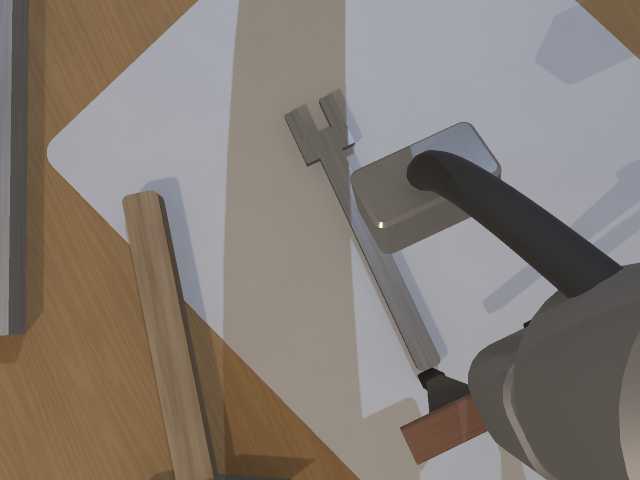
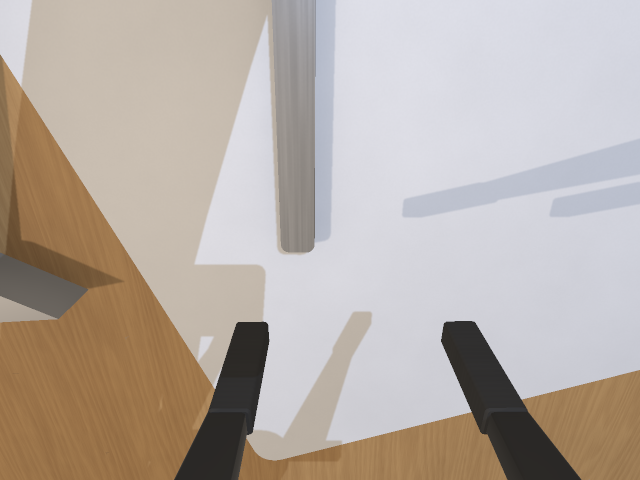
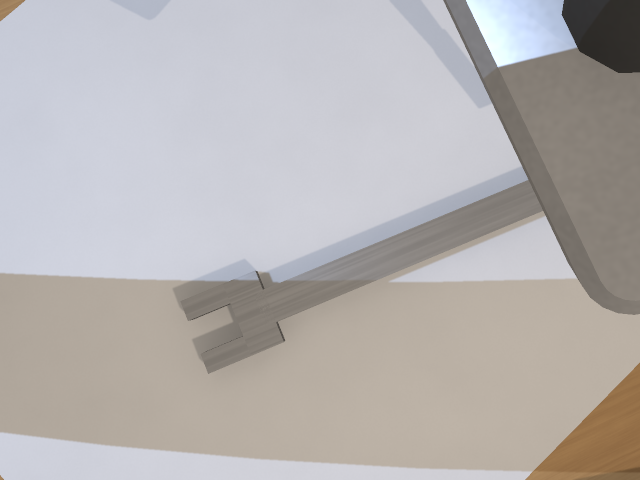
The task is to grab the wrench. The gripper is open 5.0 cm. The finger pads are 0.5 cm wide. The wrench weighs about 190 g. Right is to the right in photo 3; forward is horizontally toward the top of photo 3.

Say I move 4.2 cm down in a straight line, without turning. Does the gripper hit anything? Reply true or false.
false
